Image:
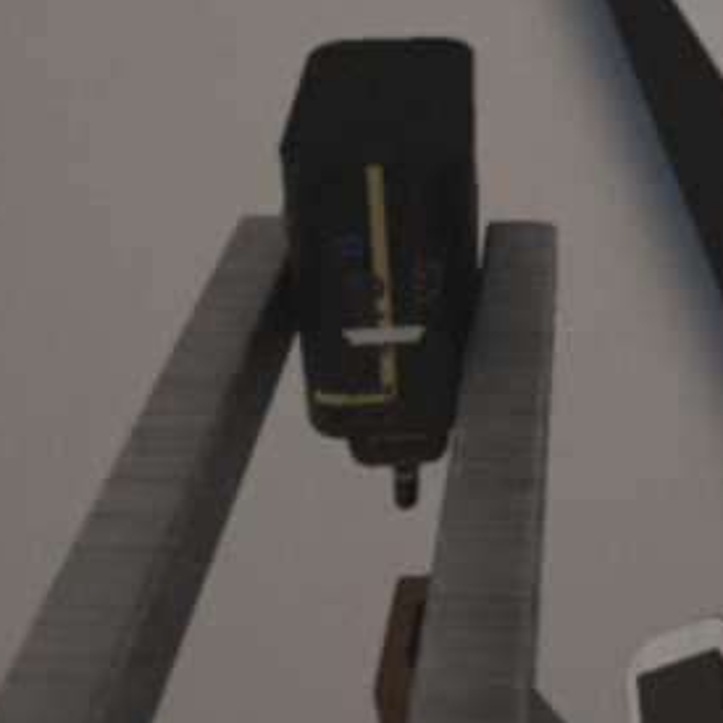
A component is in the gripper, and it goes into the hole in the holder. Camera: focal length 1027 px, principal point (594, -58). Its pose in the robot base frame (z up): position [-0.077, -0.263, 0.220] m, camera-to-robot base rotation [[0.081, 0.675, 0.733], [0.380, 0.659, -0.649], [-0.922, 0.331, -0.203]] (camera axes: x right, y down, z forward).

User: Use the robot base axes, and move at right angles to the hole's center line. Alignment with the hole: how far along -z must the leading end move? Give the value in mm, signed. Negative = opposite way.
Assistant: -1.3
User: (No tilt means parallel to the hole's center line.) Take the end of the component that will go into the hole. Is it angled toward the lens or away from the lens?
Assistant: Away from the lens
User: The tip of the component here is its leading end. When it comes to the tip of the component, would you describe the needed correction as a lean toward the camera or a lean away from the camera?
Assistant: Toward
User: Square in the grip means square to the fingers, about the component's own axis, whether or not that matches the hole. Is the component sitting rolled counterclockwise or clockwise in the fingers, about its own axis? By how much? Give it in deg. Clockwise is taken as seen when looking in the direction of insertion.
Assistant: counterclockwise, 6 degrees
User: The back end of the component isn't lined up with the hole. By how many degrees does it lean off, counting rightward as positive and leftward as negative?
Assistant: +4°
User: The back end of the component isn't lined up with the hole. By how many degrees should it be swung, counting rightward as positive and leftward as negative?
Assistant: -4°
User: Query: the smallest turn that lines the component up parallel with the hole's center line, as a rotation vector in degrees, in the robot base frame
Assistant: [-3, 3, 7]
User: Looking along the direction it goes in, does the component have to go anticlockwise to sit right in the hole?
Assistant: No
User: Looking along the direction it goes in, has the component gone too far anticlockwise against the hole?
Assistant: Yes
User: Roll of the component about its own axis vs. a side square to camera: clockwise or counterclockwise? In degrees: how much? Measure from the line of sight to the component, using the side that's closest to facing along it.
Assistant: clockwise, 6 degrees
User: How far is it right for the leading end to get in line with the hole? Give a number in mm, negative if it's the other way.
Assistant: -1.4
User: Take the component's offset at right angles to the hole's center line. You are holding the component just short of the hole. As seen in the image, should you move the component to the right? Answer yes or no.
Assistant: No
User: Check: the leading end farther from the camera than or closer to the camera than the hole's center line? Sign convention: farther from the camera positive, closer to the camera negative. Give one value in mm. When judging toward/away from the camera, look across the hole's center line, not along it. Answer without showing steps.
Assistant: 3.2
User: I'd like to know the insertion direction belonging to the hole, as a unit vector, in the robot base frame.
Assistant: [0.87, 0.47, 0.18]
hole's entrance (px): (423, 631)
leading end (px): (408, 478)
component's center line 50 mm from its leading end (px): (387, 142)
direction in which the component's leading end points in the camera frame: [-0.02, 0.93, 0.38]
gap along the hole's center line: 21.5 mm
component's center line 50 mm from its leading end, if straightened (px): (347, 123)
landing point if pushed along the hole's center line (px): (430, 606)
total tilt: 8 degrees
